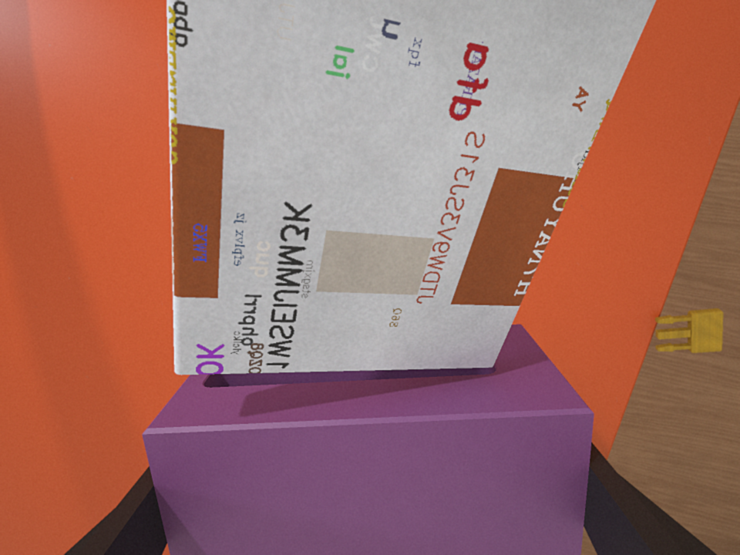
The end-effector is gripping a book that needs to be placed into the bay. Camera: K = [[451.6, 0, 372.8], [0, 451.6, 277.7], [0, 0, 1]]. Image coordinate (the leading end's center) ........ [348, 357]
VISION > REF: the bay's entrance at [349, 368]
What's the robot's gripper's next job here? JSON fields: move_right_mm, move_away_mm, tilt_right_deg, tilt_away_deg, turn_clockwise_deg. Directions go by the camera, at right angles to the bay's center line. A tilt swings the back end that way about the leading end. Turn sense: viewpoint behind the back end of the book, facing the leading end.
{"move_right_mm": 0.0, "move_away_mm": 15.7, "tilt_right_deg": -14, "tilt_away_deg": 15, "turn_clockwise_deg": 16}
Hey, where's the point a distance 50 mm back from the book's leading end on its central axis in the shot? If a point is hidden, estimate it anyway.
[399, 139]
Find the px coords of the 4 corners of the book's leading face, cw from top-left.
[178, 345], [479, 344], [494, 367], [173, 375]
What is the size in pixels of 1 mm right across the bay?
3.7
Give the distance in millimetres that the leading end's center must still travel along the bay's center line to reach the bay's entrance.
11 mm
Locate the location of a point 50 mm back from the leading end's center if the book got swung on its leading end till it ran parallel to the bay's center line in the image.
[330, 127]
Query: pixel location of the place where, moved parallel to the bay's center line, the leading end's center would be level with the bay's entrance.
[352, 399]
